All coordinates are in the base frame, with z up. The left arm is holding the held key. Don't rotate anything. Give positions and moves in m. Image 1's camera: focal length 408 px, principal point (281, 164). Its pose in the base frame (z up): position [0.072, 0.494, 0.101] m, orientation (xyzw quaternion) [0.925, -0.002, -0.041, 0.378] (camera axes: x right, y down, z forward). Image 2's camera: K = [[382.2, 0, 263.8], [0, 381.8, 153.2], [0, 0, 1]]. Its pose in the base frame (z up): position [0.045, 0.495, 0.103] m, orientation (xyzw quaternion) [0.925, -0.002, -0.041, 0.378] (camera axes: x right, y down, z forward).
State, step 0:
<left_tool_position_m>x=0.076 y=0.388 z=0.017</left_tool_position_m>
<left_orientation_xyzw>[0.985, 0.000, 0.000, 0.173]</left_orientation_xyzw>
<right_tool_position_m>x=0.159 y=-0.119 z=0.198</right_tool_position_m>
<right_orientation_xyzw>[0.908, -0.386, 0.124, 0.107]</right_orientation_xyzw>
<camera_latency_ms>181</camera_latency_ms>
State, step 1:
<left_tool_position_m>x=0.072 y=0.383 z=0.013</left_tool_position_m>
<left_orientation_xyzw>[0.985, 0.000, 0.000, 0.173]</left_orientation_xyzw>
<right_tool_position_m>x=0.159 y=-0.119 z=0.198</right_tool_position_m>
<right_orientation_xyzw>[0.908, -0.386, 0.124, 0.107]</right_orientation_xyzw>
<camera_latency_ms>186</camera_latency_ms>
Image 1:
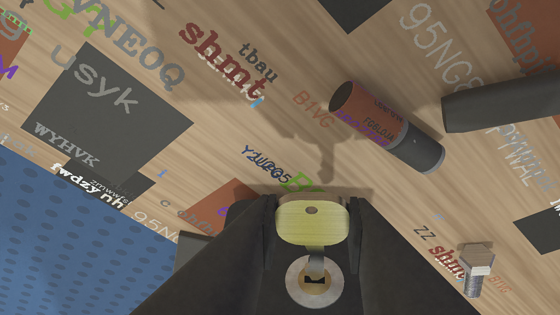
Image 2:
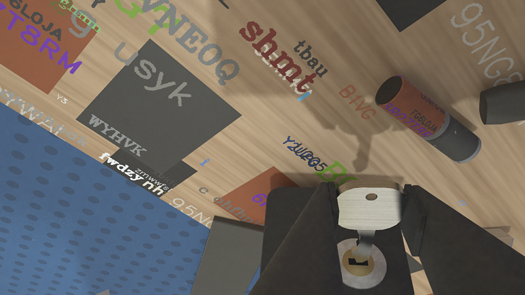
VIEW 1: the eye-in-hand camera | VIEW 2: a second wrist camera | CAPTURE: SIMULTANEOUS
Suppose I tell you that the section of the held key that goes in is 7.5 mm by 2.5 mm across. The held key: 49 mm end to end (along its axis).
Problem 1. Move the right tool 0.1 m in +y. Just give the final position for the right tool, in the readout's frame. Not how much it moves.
x=0.159 y=-0.019 z=0.198
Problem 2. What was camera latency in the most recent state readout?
186 ms
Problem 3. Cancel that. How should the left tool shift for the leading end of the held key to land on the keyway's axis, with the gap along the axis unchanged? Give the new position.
x=0.072 y=0.383 z=0.013
